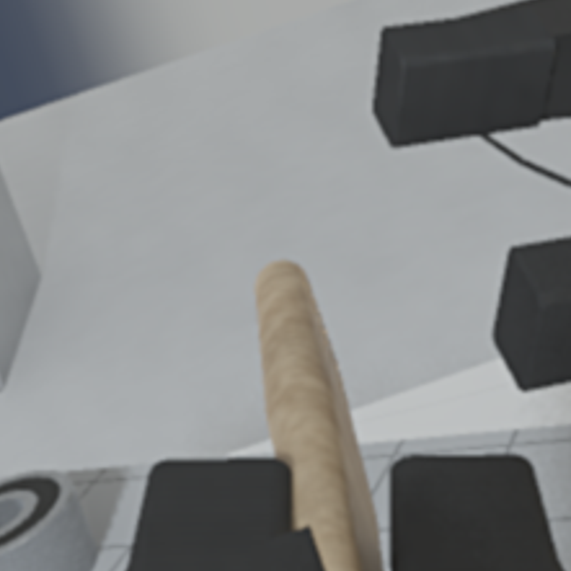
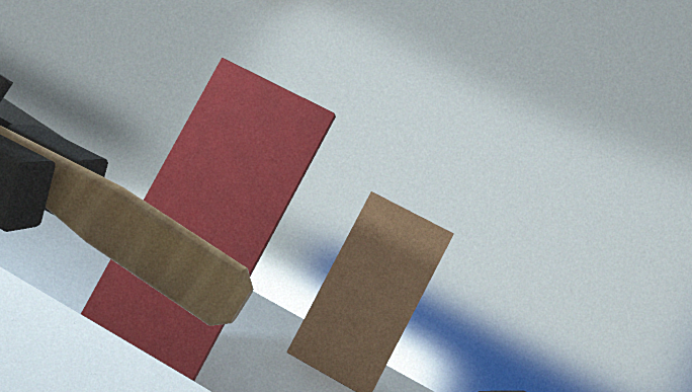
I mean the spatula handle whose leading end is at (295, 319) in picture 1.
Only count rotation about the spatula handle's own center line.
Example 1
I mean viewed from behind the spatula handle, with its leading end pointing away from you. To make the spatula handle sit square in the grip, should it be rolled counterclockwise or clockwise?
Clockwise
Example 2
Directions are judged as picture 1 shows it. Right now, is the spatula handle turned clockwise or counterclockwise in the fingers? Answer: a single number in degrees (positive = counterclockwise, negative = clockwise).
18
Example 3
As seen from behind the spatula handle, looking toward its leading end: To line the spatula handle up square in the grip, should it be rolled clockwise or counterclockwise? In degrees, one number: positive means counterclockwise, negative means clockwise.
-18
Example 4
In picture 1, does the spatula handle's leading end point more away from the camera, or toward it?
Away
